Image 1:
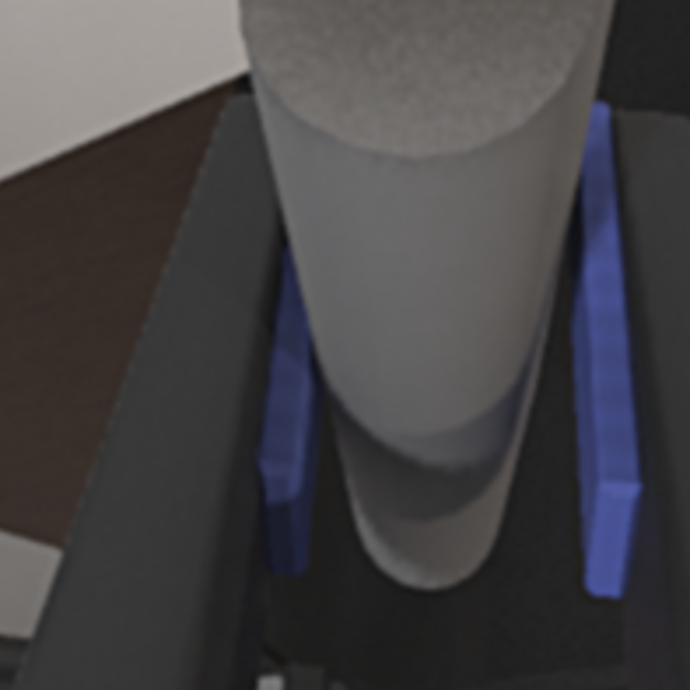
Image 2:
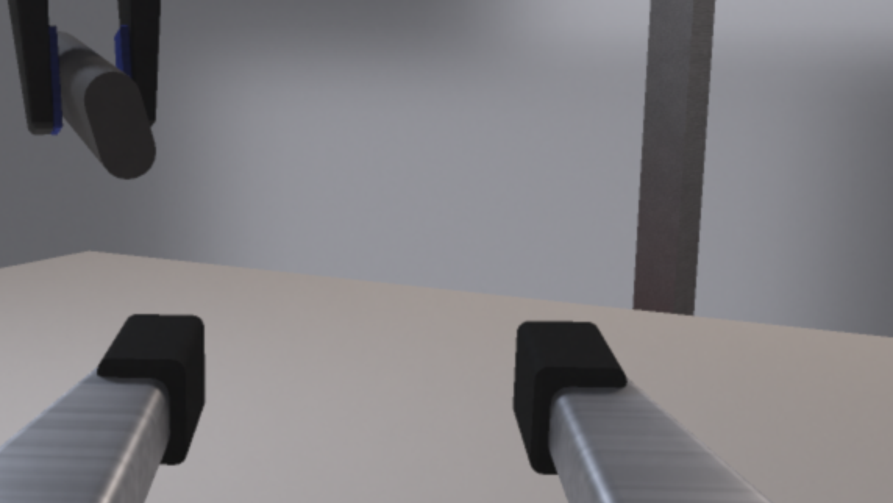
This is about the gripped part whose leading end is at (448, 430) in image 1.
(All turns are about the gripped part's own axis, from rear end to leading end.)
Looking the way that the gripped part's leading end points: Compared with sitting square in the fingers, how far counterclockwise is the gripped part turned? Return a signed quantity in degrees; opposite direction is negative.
-16

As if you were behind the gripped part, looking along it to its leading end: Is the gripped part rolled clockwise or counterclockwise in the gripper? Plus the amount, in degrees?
clockwise, 16 degrees
